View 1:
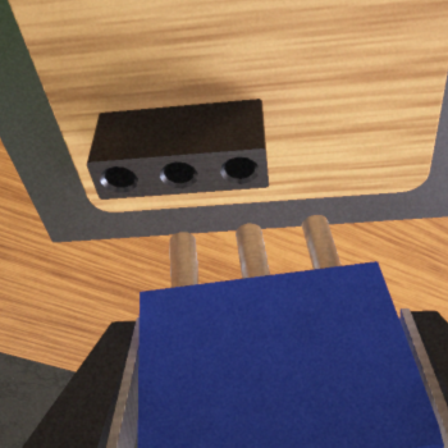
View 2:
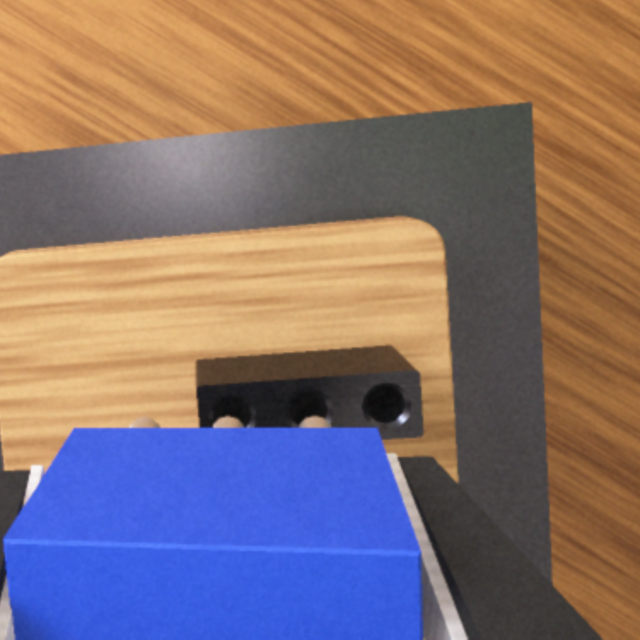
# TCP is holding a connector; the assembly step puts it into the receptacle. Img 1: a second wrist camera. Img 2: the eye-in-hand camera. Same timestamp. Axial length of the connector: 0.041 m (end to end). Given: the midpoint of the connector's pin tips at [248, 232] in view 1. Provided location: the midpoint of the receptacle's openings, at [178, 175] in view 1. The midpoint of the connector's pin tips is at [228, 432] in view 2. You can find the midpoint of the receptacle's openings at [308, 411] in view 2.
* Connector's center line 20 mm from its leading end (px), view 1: [265, 332]
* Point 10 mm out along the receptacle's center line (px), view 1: [175, 214]
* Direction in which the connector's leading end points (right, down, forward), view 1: [-0.08, -0.65, 0.75]
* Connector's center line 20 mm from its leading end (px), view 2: [220, 500]
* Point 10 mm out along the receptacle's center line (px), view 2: [319, 435]
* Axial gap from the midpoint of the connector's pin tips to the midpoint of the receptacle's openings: 13.2 mm
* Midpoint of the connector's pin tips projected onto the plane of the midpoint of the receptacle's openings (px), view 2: [224, 401]
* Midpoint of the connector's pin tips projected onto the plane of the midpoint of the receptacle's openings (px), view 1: [246, 179]

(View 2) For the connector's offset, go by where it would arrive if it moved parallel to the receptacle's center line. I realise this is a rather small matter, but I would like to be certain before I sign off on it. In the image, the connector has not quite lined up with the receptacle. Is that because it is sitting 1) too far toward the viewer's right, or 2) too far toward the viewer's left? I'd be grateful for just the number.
2

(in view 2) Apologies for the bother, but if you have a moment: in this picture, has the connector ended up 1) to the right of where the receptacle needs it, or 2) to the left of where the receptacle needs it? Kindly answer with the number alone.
2

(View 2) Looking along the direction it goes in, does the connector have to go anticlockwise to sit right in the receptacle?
Yes

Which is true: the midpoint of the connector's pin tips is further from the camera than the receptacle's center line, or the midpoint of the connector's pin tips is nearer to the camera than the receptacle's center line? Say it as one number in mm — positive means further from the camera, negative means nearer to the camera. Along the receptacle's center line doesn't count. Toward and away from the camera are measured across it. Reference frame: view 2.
-5.1

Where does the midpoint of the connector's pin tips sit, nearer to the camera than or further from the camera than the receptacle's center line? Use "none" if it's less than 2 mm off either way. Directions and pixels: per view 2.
Nearer

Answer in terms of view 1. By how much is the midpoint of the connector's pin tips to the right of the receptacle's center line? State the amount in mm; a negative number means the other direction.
13.3

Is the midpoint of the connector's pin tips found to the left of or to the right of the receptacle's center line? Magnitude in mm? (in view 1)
13.3 mm right
